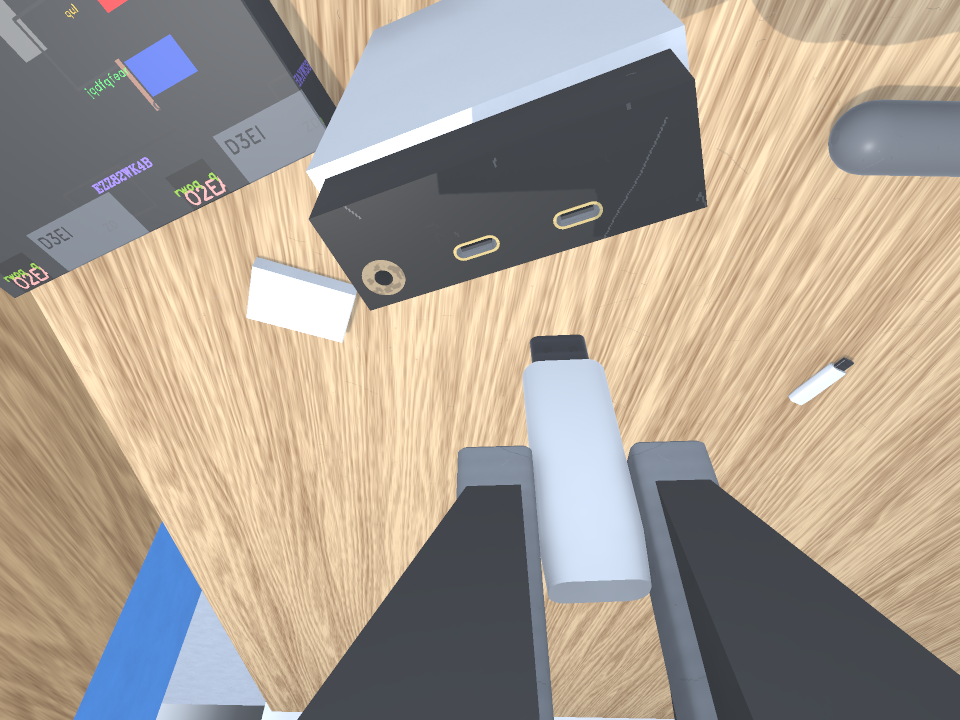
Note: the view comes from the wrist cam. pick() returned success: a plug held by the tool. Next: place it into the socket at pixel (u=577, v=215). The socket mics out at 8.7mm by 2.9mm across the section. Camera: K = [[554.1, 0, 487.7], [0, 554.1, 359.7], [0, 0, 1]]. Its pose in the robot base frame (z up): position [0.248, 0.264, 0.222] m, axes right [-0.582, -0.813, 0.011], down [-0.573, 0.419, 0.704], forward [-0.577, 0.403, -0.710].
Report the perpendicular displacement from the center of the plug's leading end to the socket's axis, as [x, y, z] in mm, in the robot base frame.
[-4.3, -6.3, 0.0]
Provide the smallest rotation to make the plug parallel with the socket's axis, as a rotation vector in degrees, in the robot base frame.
[-1, 0, 0]
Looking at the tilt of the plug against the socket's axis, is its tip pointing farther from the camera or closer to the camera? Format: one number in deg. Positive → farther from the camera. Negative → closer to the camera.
1
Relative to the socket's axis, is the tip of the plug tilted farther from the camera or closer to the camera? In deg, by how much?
1° farther
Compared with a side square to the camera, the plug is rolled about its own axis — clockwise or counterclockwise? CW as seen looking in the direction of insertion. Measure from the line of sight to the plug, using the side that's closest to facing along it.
clockwise
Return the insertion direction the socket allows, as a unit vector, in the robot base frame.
[0.00, 0.00, -1.00]
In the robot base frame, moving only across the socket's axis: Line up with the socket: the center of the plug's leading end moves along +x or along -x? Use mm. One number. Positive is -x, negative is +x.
4.3
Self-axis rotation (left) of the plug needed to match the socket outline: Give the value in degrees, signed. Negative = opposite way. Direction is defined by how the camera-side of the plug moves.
18
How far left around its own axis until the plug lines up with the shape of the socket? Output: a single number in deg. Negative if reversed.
18
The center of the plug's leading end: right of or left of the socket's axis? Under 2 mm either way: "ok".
left
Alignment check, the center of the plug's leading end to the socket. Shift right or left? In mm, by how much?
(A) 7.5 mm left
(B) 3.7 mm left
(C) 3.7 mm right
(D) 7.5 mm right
D
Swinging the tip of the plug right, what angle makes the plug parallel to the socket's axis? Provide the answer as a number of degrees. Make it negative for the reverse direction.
1
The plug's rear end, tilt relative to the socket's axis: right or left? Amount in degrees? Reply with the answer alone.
1° right
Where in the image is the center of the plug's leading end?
(556, 340)
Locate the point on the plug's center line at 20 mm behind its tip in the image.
(575, 447)
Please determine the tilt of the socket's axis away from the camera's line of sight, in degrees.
32
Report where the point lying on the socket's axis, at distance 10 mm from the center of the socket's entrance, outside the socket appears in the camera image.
(584, 243)
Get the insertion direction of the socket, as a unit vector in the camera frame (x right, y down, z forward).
[-0.01, -0.70, 0.71]
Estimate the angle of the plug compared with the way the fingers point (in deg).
1
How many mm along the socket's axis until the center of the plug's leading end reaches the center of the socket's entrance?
35.9 mm
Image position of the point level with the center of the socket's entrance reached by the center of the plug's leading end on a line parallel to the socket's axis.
(538, 216)
